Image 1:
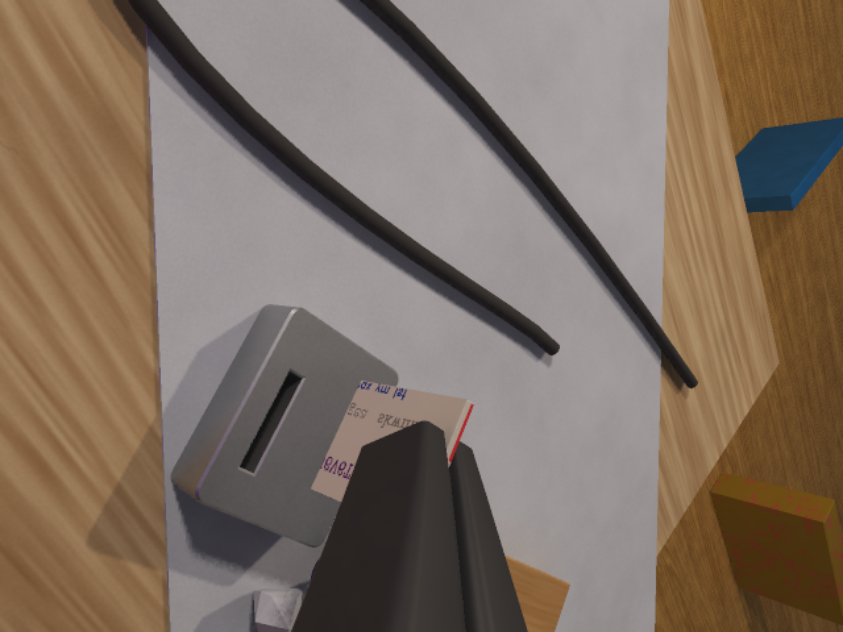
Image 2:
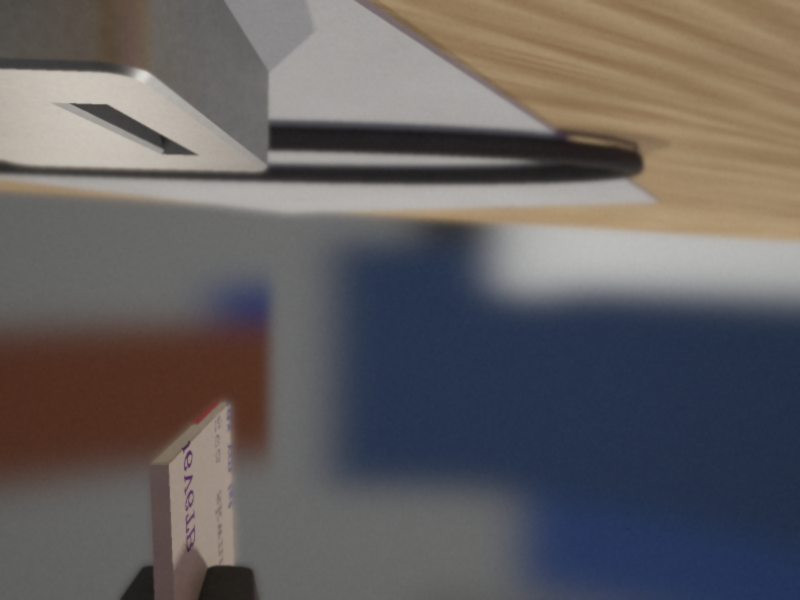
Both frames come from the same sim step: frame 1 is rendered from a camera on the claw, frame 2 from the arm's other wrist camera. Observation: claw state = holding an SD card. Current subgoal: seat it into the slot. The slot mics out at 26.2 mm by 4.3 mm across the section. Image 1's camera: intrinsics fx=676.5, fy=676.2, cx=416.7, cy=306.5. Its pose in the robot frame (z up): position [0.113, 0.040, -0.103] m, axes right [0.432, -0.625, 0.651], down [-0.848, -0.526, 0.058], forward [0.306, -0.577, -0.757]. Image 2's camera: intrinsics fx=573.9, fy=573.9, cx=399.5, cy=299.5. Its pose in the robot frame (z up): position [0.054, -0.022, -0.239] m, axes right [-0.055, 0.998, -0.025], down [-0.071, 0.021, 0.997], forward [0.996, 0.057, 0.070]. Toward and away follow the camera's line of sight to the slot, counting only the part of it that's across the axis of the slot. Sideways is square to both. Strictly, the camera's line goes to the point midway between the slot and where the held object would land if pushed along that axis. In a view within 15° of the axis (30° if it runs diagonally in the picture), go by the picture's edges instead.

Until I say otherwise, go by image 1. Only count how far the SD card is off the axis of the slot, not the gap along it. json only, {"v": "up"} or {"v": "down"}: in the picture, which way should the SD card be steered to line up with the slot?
{"v": "down"}
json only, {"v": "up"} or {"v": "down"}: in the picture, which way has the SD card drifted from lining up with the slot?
{"v": "up"}
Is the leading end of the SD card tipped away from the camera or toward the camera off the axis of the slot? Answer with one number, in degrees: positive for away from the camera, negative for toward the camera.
1.2
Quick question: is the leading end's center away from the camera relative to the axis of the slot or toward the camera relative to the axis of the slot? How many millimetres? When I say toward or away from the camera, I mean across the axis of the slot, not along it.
5.9 mm toward
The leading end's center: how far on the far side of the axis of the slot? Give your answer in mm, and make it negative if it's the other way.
-5.9
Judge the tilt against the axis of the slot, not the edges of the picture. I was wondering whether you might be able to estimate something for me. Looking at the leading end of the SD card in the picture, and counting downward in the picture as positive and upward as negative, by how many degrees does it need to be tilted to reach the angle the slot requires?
-1.8°
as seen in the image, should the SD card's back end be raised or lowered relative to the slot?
it should be lowered.
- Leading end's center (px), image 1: (339, 435)
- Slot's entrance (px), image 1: (272, 421)
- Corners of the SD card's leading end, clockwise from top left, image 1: (360, 380), (367, 384), (317, 492), (310, 488)
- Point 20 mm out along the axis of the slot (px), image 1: (315, 438)
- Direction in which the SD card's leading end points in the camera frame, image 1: [-0.65, -0.02, 0.76]
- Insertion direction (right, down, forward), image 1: [-0.65, -0.06, 0.76]
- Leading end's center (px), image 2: (196, 426)
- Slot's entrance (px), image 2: (139, 134)
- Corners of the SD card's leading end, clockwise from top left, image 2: (148, 463), (215, 401), (230, 400), (168, 462)
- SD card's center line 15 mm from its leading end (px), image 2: (200, 539)
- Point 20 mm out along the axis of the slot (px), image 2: (141, 301)
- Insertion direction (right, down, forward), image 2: [0.02, -1.00, -0.07]
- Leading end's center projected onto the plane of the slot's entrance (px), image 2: (196, 138)
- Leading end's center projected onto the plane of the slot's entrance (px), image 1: (257, 405)
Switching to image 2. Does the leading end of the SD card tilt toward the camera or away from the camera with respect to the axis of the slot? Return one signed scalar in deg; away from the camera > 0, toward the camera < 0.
-1.1
